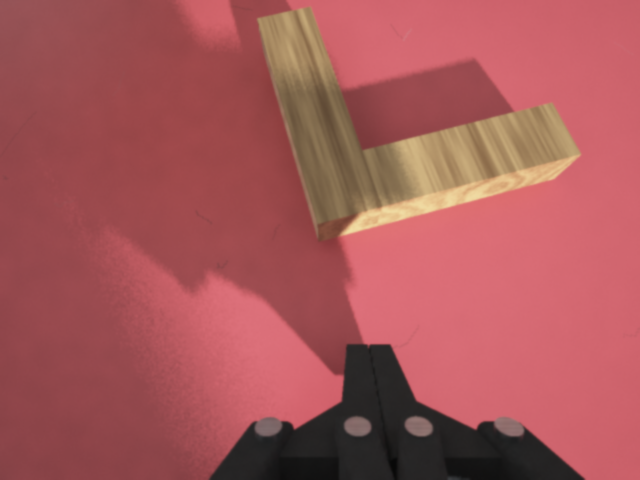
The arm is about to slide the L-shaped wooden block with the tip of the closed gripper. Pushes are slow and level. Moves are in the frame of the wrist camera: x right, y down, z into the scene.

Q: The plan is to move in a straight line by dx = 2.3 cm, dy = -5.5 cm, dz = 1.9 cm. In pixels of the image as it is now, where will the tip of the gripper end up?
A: [438, 165]

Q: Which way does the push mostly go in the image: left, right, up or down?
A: up

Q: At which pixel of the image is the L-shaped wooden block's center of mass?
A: [377, 138]

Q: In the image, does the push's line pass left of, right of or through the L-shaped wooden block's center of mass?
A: Right of it

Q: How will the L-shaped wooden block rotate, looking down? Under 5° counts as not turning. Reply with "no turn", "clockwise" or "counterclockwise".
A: counterclockwise
